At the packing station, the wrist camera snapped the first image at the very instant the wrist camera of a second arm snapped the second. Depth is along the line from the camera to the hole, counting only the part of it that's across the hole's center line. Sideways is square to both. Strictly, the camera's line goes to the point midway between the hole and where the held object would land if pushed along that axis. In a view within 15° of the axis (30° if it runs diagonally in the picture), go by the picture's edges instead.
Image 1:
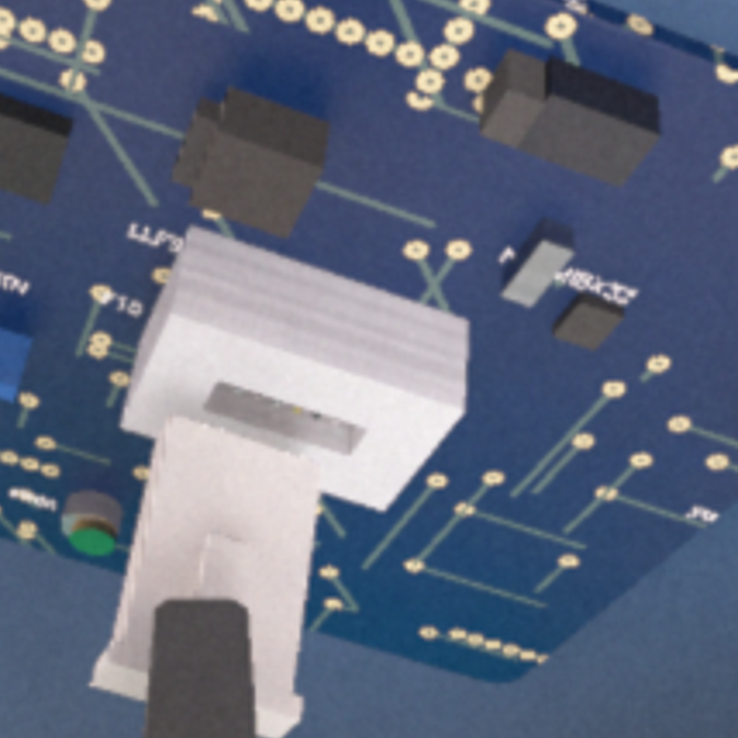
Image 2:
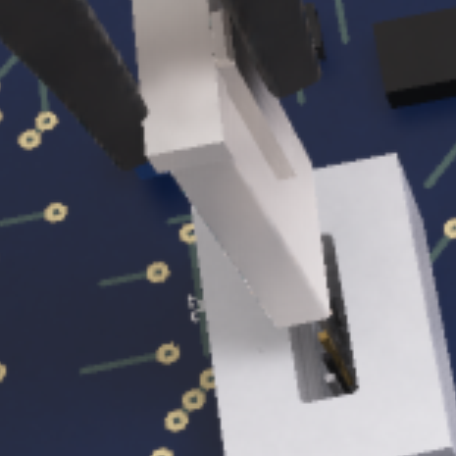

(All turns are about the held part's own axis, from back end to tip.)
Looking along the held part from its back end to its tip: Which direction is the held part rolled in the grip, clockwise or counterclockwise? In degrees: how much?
19° clockwise
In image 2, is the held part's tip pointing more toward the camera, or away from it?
away
